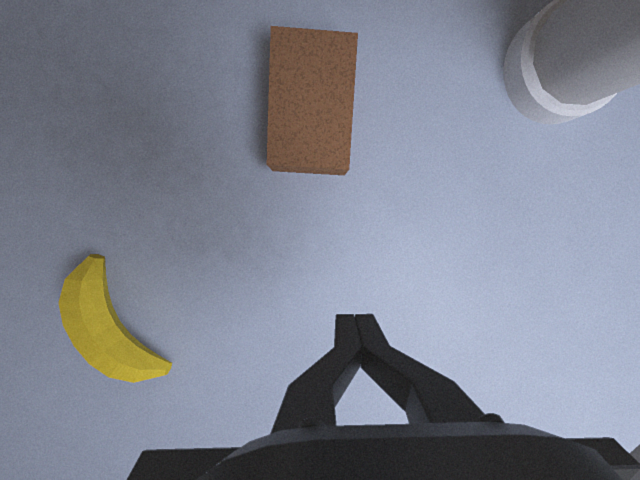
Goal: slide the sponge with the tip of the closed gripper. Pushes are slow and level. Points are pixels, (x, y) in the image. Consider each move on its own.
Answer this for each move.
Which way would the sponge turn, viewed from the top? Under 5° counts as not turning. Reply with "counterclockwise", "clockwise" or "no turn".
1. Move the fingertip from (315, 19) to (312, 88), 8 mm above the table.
no turn
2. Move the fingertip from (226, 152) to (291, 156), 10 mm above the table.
counterclockwise
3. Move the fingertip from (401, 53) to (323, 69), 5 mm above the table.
counterclockwise
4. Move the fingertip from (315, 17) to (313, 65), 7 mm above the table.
no turn
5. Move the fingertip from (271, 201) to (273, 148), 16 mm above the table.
clockwise
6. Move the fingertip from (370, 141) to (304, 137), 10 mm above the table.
clockwise
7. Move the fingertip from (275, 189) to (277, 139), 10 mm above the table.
clockwise
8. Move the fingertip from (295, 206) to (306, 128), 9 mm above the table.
no turn
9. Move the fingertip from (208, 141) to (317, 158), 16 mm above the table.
counterclockwise
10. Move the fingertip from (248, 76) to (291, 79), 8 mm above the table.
clockwise
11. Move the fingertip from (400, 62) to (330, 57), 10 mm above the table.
counterclockwise
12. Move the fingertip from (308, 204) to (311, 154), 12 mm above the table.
no turn
